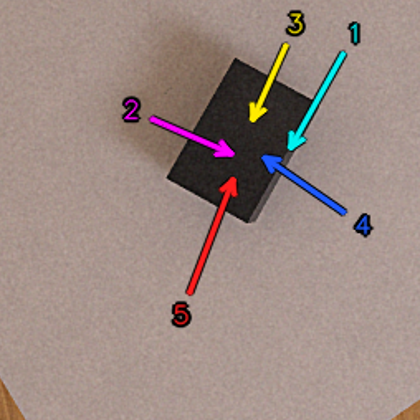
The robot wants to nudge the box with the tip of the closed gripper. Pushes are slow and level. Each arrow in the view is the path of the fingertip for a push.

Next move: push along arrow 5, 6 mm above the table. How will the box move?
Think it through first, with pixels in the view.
The push goes from (189, 292) to (232, 179).
In the view, it goes mostly up.
The center of mass is at (245, 141).
The push's line passes through the center of mass.
Pushing up, through the center of mass, slides it with almost no turn.
Answer: It slides along with almost no turn.
